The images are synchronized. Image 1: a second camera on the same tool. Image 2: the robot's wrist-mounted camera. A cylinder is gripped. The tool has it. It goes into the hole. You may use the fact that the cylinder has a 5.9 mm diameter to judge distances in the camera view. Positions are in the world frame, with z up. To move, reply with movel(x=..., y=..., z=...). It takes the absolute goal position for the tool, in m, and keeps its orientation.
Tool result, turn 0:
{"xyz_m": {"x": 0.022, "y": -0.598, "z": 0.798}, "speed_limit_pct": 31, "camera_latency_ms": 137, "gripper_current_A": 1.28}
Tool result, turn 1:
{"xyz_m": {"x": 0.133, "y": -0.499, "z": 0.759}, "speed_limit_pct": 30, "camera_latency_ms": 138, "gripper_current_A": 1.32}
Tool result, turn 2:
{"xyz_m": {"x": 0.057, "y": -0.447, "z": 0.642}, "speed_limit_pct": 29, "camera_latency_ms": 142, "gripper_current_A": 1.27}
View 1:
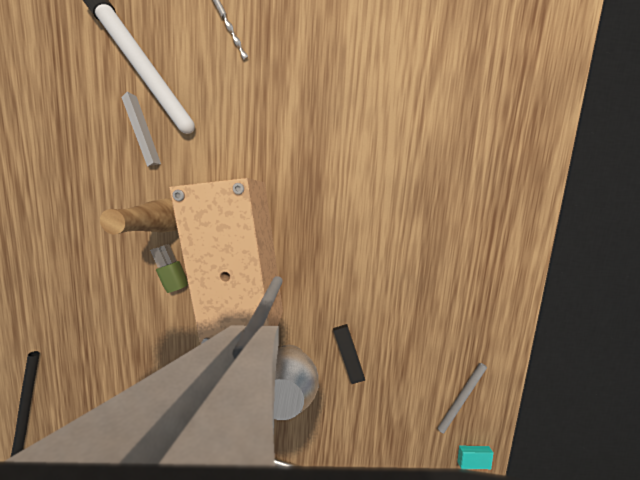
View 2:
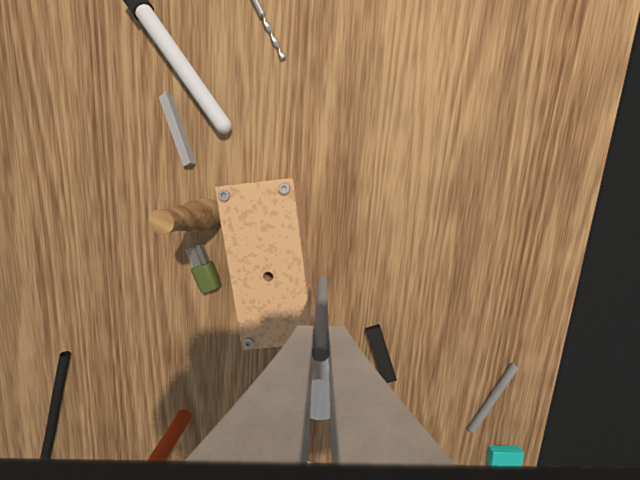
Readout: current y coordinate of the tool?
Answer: -0.447

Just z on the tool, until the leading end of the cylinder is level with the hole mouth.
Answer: movel(x=0.057, y=-0.447, z=0.637)

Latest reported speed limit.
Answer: 29%

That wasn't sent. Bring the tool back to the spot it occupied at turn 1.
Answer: movel(x=0.133, y=-0.499, z=0.759)
